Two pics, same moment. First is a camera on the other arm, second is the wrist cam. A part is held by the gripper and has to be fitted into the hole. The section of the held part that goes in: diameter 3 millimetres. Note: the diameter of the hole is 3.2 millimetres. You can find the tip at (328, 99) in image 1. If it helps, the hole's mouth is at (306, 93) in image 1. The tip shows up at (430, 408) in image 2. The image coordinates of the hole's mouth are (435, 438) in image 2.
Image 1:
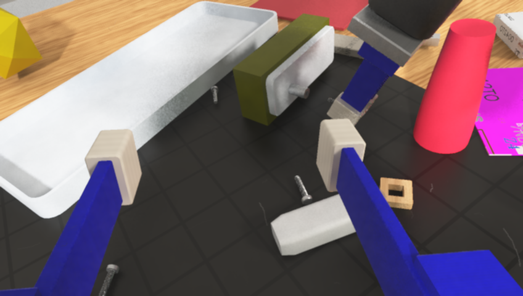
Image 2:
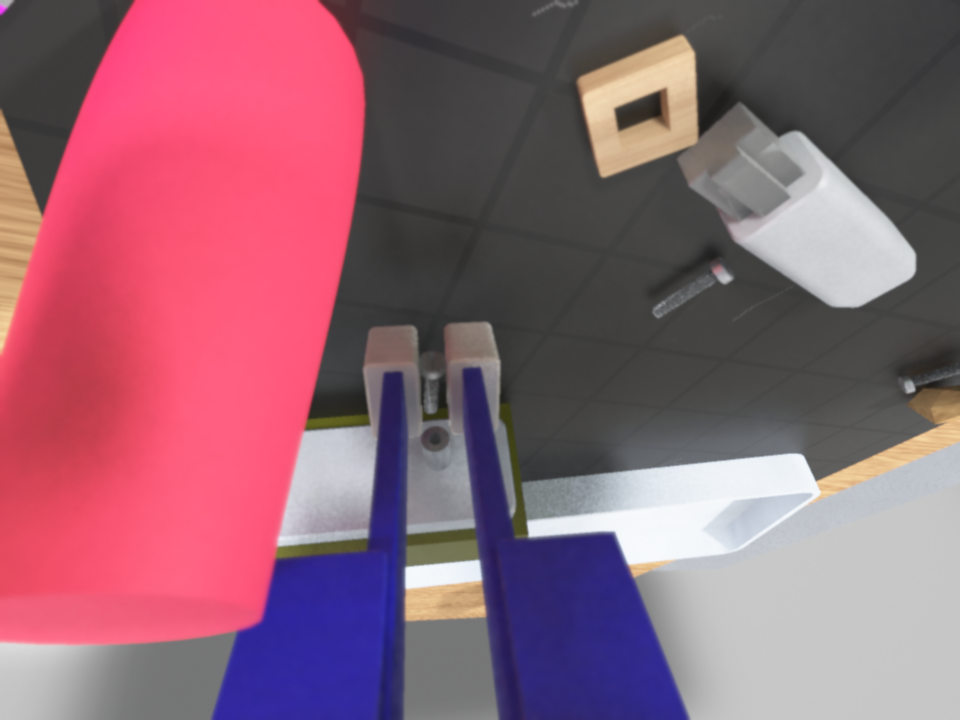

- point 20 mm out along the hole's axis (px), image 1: (334, 101)
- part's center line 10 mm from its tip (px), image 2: (431, 383)
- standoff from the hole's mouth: 16.0 mm
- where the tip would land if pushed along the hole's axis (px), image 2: (435, 439)
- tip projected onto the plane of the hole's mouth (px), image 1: (306, 93)

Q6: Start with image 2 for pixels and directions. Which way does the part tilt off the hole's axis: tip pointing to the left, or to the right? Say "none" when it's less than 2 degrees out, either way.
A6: left

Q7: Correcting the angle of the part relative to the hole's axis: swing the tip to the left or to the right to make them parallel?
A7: right

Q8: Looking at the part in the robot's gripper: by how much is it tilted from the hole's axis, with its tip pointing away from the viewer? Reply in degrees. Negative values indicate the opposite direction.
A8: -1
